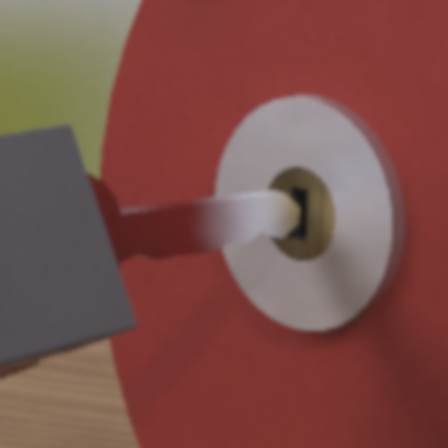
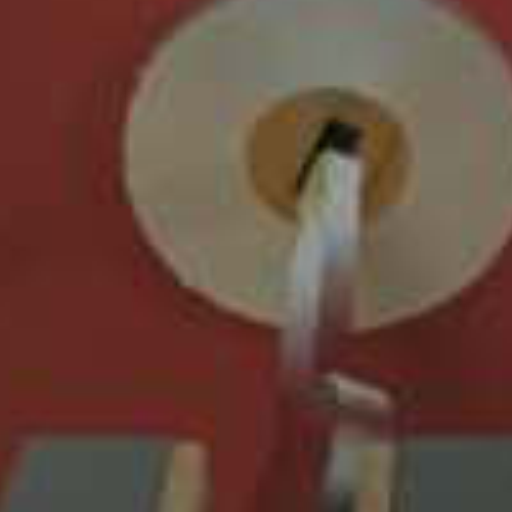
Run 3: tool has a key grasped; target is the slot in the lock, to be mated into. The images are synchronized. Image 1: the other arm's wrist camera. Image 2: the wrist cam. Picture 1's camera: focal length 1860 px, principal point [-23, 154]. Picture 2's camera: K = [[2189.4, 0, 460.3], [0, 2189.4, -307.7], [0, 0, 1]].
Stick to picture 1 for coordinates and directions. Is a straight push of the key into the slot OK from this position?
Yes. It's lined up and straight, so push it straight in.
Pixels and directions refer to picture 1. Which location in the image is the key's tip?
[291, 214]
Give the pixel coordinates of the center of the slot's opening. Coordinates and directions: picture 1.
[299, 214]
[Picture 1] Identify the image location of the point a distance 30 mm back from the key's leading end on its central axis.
[121, 237]
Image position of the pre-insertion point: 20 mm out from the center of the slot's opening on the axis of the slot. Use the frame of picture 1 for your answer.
[189, 230]
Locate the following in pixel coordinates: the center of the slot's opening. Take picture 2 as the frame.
[327, 160]
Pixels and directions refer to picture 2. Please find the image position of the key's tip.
[329, 170]
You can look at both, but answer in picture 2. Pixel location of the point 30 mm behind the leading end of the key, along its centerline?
[308, 429]
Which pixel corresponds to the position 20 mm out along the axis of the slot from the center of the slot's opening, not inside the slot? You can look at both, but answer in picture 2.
[315, 321]
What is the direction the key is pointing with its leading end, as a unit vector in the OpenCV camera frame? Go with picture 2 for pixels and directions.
[-0.01, -0.33, 0.94]
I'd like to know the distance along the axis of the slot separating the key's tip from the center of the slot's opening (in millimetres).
1.6 mm
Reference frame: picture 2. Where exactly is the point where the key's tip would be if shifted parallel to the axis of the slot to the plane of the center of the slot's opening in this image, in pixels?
[329, 159]
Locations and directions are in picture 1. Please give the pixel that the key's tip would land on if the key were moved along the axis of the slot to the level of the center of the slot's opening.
[300, 212]
